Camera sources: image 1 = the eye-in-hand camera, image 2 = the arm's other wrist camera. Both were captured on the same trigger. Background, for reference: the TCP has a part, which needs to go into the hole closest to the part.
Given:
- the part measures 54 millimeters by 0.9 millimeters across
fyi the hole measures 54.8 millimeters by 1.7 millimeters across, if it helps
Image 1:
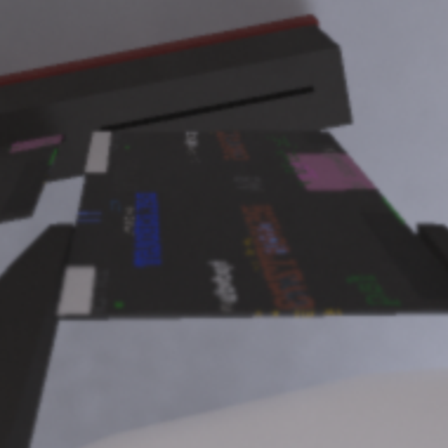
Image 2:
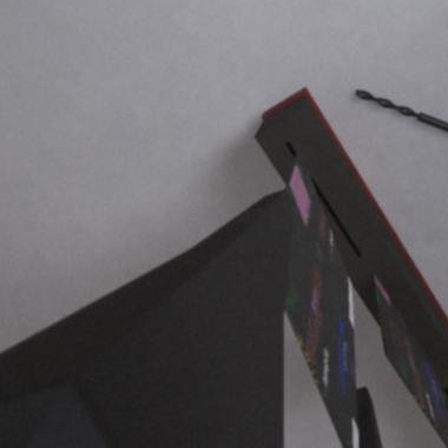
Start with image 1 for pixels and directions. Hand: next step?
Tilt the part's back end 2° left, pivoting on its tip. Twist it 11° counterclockwise, as seen from its back end. Then push it straight in.
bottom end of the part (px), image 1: (211, 133)
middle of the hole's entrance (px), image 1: (206, 109)
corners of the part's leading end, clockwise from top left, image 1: (99, 132), (322, 130), (322, 134), (99, 136)
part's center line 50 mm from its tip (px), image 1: (236, 212)
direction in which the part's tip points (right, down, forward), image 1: [-0.03, -0.17, 0.99]
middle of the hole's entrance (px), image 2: (324, 201)
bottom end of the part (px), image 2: (325, 220)
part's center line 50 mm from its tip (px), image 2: (320, 288)
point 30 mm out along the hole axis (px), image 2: (324, 233)
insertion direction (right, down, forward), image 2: [0.00, -0.29, 0.96]
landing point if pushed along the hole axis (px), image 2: (325, 201)
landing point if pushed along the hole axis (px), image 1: (207, 111)
